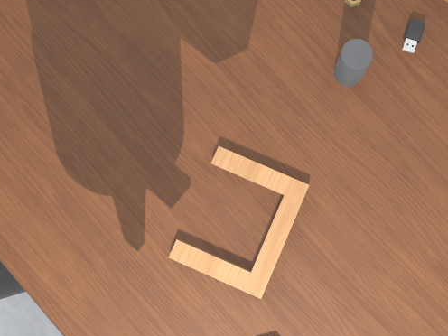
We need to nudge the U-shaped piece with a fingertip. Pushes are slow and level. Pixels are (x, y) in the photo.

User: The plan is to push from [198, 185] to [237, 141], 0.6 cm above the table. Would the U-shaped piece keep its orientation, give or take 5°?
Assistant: No.
